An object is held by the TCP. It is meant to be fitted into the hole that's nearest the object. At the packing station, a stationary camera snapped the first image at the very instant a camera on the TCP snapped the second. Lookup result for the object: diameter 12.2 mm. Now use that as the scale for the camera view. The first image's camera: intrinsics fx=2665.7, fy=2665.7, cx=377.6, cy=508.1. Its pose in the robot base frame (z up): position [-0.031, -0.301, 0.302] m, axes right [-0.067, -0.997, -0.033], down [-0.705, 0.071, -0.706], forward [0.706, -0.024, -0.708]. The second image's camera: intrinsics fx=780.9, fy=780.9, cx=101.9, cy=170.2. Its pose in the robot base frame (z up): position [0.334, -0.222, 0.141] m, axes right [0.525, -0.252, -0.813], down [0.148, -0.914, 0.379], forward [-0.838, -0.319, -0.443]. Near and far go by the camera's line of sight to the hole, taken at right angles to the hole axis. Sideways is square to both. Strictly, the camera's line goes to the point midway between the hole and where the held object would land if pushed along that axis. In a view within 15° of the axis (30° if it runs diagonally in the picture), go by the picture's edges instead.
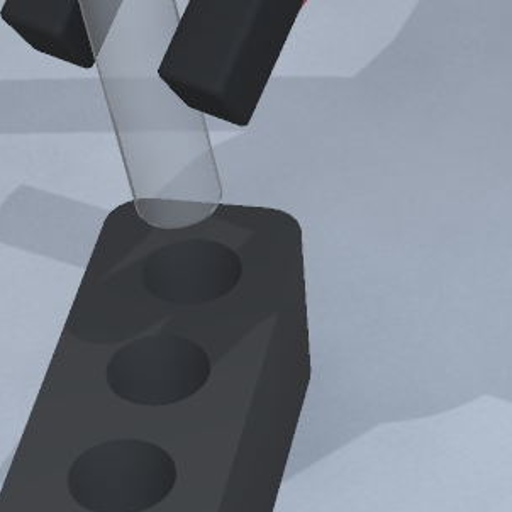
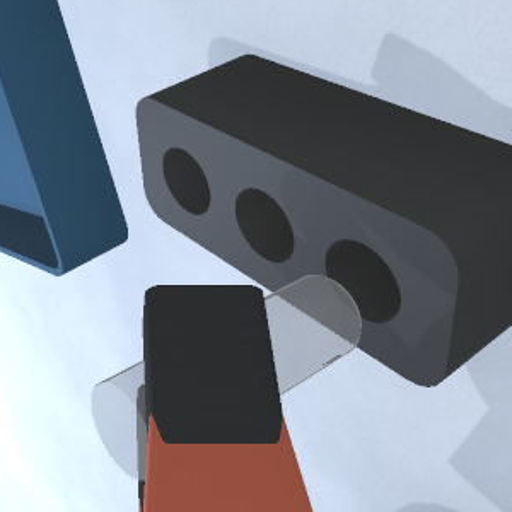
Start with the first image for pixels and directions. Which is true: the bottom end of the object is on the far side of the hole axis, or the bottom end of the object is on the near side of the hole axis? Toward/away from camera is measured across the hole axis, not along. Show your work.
The first image: leading end at [180, 204], hole at [191, 271]
The second image: leading end at [329, 312], hole at [361, 281]
Let g be the gap along the axis, d the offset away from the first image's camera, and s the offset to the right in the first image
s ≈ -0.5 mm
In the first image it looks 9.2 mm out along the axis: 0.77 g + 0.64 d = 9.2
In the second image it looks 6.3 mm out along the axis: 0.79 g - 0.5 d + 0.37 s = 6.3
Solving: g = 9.8 mm, d = 2.6 mm
Answer: Far side

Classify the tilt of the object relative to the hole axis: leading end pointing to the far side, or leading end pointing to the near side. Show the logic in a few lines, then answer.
Leading end at [180, 204]
30 mm back along its center line: [131, 17]
If it were straight, that would be at [161, 22]
The difference has a component of 10.7 px to the far side
At about 4.42 px/mm, that's 10.7 / 4.42 = 2.4 mm
Its rear end leans asin(2.4 / 30) = 5° that way, so its leading end points to the near side
Answer: Near side

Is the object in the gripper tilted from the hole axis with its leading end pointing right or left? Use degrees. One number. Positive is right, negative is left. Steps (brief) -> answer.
Leading end at [180, 204]
30 mm back along its center line: [131, 17]
If it were straight, that would be at [161, 22]
The difference has a component of 28.9 px left
At about 7.72 px/mm, that's 28.9 / 7.72 = 3.7 mm
Its rear end leans asin(3.7 / 30) = 7° that way, so its leading end points right
Answer: 7
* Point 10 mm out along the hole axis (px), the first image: [185, 215]
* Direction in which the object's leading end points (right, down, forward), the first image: [0.17, 0.74, 0.65]
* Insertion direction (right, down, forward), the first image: [0.03, 0.71, 0.71]
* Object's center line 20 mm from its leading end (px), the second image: [230, 368]
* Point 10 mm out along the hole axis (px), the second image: [316, 311]
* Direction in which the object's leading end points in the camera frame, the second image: [0.80, -0.27, 0.54]
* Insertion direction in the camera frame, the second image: [0.81, -0.38, 0.44]
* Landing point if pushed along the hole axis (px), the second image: [374, 282]
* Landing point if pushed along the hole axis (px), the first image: [186, 260]

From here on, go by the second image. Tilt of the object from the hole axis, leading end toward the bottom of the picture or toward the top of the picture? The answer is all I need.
Down

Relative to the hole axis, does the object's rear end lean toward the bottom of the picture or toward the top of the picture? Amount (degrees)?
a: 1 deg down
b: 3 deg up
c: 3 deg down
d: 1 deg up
b

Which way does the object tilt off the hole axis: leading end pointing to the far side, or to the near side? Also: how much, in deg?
8 deg to the far side

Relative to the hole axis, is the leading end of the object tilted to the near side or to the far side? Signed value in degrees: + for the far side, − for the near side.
8
